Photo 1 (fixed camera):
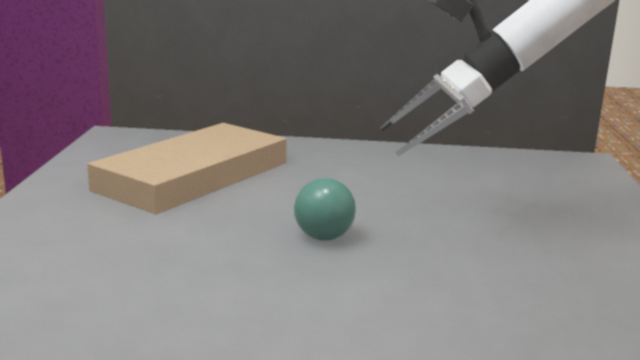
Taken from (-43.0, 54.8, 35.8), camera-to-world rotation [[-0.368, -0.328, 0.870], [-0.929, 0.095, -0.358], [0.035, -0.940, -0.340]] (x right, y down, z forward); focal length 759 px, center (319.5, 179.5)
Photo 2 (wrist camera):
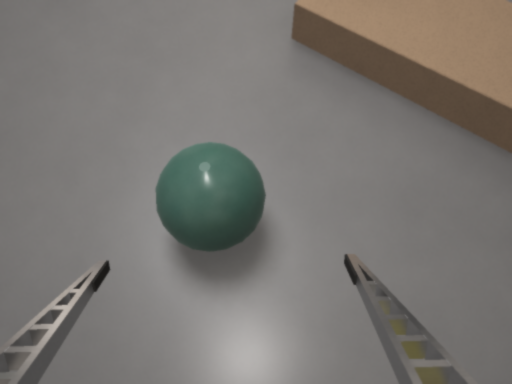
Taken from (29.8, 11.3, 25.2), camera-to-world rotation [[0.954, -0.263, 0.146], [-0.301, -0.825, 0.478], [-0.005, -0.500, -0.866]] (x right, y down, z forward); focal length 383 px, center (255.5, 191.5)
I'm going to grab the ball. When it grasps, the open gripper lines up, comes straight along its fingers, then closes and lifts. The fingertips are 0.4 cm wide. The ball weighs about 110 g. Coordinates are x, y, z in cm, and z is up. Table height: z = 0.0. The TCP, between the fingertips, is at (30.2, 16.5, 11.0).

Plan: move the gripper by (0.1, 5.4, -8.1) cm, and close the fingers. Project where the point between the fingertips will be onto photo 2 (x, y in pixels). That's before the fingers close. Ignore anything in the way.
(215, 228)

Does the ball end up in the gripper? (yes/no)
no

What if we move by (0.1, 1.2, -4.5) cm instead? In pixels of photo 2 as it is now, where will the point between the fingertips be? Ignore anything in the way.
(229, 270)

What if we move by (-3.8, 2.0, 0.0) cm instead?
(122, 244)

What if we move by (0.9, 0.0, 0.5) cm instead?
(249, 249)

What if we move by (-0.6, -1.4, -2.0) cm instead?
(226, 314)
